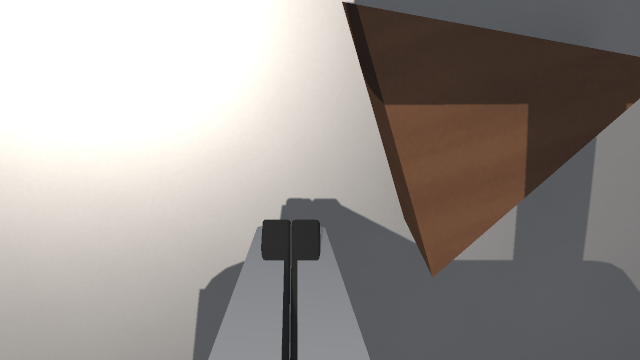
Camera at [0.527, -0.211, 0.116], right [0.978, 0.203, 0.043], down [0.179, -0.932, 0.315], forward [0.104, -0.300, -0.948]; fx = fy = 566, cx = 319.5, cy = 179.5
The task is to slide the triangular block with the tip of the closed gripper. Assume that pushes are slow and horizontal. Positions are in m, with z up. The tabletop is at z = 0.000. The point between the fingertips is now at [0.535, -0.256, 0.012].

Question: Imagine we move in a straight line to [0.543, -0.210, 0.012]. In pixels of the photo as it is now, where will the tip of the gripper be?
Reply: [383, 8]

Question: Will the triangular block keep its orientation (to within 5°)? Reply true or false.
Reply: false

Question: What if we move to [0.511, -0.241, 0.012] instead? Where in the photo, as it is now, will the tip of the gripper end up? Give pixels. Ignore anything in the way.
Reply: [181, 138]

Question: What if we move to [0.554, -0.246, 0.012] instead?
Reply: [391, 203]
